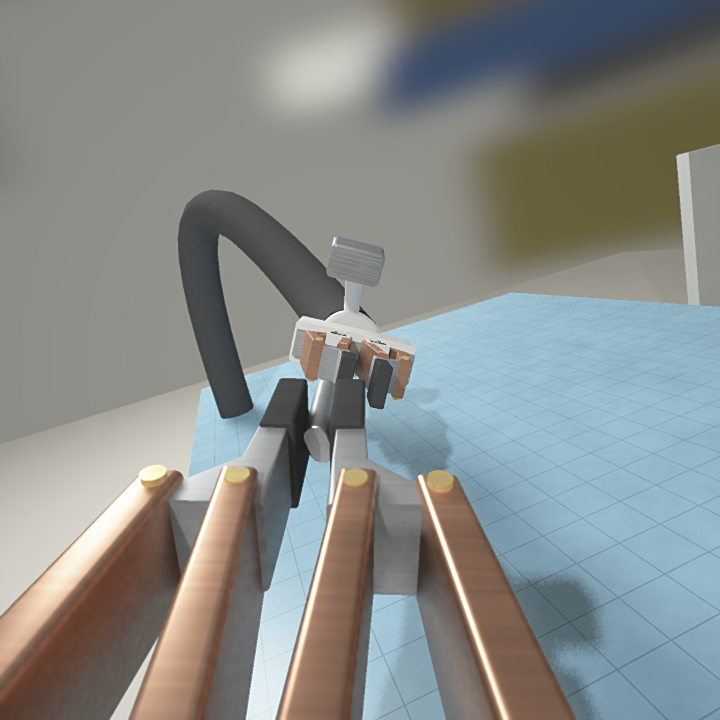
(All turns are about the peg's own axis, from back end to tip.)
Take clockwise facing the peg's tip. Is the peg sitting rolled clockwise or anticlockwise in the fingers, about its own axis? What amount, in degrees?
Clockwise, 20°
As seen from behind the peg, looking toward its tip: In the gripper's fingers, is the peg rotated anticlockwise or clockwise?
Anticlockwise
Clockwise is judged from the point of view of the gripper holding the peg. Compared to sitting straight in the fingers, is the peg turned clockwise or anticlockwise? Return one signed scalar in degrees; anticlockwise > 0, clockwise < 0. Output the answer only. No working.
20
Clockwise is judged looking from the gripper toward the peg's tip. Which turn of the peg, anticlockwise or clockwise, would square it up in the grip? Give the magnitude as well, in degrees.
Clockwise, 20°
